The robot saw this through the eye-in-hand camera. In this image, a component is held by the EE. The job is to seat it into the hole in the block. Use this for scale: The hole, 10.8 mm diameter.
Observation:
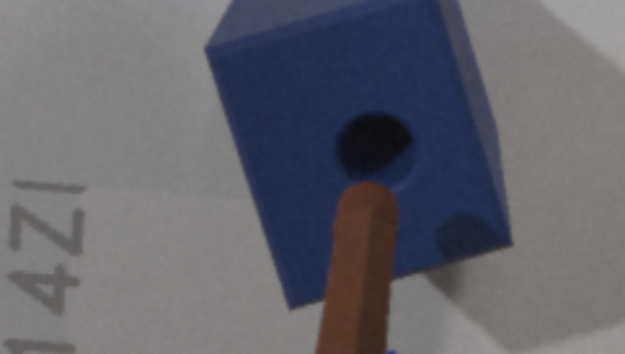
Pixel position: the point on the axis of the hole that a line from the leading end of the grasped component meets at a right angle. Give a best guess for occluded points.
(372, 200)
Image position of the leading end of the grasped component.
(368, 209)
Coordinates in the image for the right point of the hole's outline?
(416, 158)
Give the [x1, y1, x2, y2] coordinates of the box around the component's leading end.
[345, 187, 391, 231]
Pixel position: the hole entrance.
(377, 154)
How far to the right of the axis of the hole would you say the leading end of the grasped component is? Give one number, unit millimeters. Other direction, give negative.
0
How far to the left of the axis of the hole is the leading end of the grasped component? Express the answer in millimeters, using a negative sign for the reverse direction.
0
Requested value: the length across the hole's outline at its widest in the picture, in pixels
78 px
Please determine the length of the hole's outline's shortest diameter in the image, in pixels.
75 px
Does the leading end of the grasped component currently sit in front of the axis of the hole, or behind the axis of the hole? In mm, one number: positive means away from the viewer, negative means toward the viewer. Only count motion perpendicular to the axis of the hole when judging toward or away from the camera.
+1
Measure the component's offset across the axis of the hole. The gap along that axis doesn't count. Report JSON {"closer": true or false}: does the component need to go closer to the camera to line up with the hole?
{"closer": true}
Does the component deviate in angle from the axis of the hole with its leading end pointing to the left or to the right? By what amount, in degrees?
0°
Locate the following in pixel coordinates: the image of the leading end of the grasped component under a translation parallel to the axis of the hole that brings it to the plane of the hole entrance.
(373, 161)
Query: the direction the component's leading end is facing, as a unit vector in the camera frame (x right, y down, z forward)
[0.00, -0.11, 0.99]
